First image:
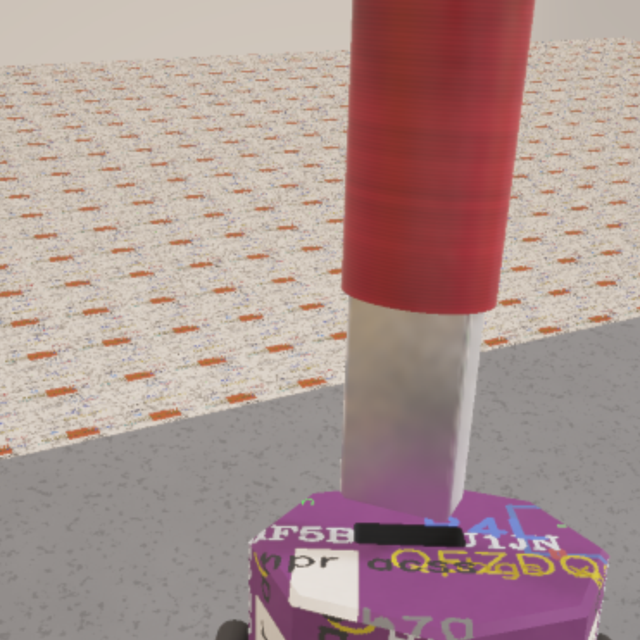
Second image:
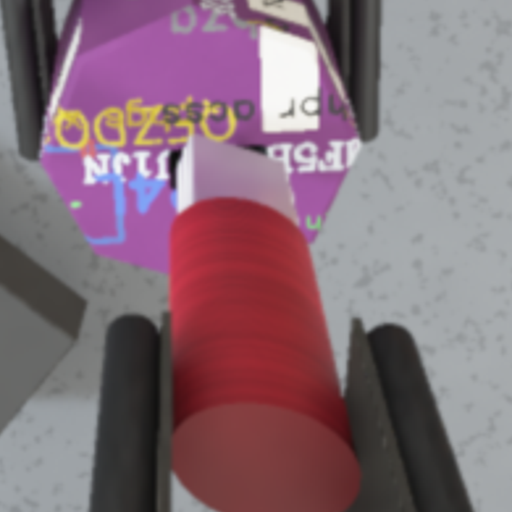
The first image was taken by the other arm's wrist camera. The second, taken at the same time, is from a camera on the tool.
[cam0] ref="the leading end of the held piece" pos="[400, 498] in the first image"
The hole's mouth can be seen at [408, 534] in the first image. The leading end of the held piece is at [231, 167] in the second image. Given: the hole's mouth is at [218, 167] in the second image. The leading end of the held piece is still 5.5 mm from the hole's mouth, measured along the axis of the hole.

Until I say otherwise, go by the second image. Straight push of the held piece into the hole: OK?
Not yet. Swing the held piece's back end 8° further from the camera, pivoting on its tip. Turn it 22° anticlockwise, as seen from its back end. Shift the held piece 1.5 mm to the left and 3.0 mm further from the camera. Then slide it straight in.
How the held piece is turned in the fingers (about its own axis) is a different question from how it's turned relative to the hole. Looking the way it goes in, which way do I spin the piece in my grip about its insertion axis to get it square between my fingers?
Counterclockwise
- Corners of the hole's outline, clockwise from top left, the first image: [353, 522], [461, 526], [467, 548], [353, 543]
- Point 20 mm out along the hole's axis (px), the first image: [420, 353]
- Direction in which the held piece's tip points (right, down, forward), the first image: [-0.04, 0.87, 0.48]
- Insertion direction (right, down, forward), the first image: [-0.04, 0.94, 0.35]
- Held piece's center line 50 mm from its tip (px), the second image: [256, 393]
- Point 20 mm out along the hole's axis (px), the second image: [227, 260]
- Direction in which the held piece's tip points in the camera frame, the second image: [0.00, -0.33, 0.95]
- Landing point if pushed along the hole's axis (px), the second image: [228, 144]
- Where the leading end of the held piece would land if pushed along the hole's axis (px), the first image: [397, 546]
